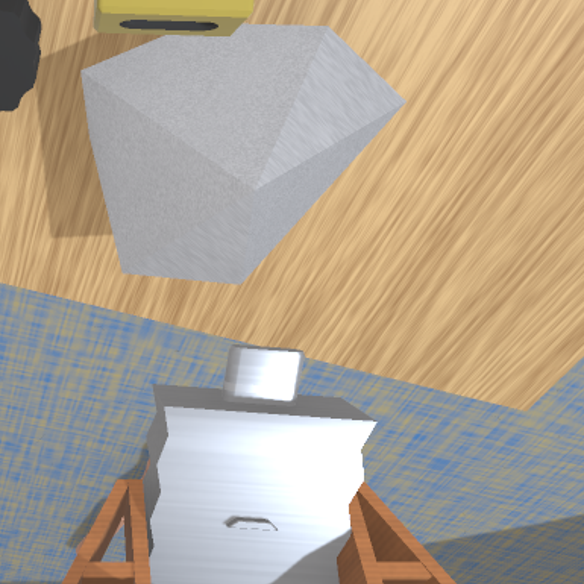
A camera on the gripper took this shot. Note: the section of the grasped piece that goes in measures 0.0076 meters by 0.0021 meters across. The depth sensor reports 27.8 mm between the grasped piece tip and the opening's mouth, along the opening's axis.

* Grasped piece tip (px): [267, 348]
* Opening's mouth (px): [168, 25]
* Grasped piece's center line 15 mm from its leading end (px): [243, 487]
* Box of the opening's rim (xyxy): [122, 20, 215, 30]
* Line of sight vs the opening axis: 77°
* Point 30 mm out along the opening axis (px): [146, 368]
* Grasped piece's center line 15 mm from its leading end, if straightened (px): [250, 487]
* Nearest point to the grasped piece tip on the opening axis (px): [147, 346]
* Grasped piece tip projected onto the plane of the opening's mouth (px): [305, 31]
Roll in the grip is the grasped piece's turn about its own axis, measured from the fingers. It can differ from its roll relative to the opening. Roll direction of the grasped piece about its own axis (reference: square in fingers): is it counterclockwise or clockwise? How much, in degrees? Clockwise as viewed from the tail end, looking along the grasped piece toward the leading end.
0°
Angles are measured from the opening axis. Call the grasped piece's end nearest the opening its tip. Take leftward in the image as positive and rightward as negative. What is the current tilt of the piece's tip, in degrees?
-3°
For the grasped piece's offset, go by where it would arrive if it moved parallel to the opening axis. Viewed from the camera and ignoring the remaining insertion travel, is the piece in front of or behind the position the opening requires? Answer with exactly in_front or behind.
behind
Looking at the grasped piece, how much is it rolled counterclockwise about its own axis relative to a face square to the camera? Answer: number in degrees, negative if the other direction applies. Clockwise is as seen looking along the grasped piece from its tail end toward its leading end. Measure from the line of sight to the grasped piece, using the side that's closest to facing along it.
-18
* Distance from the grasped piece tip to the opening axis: 12.1 mm
